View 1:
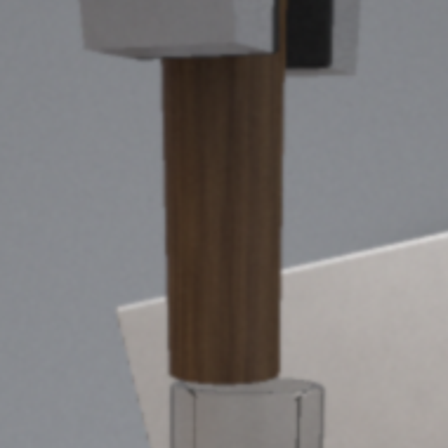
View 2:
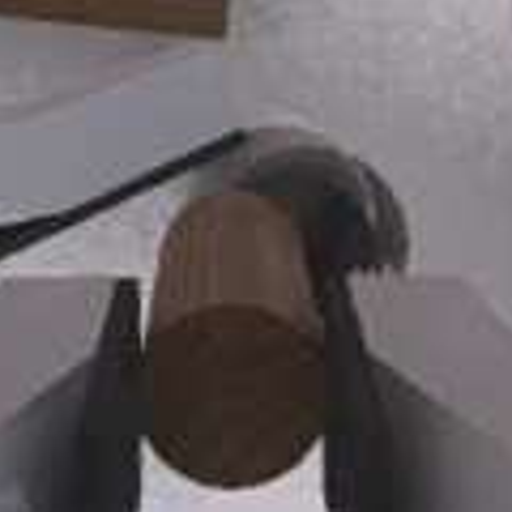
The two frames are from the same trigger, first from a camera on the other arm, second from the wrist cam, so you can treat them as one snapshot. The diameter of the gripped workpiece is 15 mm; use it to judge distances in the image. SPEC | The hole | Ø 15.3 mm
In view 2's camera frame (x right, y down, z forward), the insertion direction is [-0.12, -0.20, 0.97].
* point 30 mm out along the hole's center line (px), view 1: (250, 164)
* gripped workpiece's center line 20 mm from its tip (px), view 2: (231, 308)
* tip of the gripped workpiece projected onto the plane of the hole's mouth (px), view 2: (229, 256)
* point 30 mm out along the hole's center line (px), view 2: (357, 310)
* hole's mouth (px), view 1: (247, 384)
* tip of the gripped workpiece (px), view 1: (224, 372)
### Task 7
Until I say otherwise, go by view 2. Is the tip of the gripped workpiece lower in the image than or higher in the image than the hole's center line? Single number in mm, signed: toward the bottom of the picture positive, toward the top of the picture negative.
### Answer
0.4
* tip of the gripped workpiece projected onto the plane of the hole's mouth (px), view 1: (224, 390)
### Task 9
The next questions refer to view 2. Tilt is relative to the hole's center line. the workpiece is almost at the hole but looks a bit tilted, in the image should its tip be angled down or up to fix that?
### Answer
its tip should be angled down.
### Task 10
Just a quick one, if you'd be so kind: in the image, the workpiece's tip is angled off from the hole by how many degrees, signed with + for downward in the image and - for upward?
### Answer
-2.3°
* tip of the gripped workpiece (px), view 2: (231, 260)
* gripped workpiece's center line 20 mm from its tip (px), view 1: (223, 218)
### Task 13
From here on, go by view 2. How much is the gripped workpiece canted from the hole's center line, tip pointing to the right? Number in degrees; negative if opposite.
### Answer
6.1
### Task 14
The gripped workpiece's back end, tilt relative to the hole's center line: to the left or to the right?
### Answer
left
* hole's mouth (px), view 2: (306, 250)
